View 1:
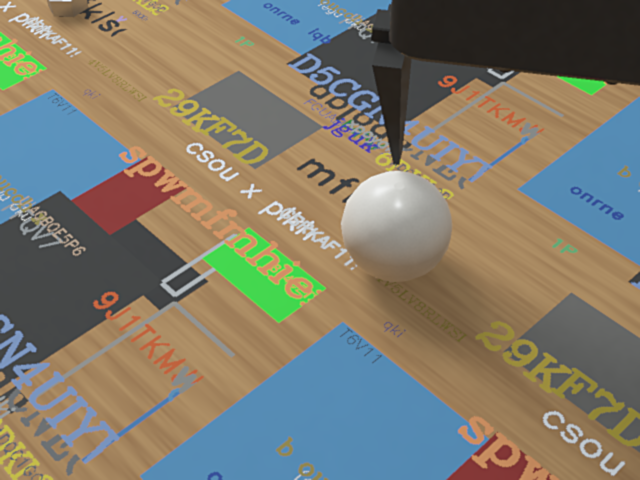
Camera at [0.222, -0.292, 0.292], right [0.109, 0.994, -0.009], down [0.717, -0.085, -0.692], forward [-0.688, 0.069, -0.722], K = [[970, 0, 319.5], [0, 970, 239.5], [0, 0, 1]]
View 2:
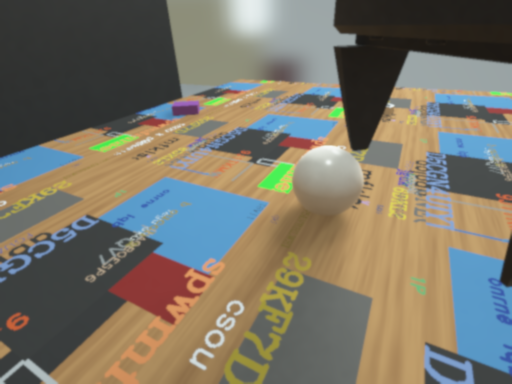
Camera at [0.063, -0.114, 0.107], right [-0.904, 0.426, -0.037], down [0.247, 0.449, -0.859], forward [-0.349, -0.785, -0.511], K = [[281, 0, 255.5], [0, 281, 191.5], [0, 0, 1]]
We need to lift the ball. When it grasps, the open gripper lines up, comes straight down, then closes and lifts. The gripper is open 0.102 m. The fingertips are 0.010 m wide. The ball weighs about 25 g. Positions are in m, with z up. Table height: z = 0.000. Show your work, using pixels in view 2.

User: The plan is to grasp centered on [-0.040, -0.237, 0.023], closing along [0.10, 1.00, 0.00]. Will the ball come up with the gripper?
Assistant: Open fingertips: [290, 149] and [383, 224]
Their height above the table: 0.023 m
Way in: clear.
The fingers overlap it by 0.020 m from their tips.
Width at the pads: 0.042 m
Once gripped, the pads press on it about 10° from head-on.
Weight: about 25 g
Center of mass: [326, 181], 0.000 m horizontally from the middle of where it's gripped
The pads can hold that.
Answer: Yes
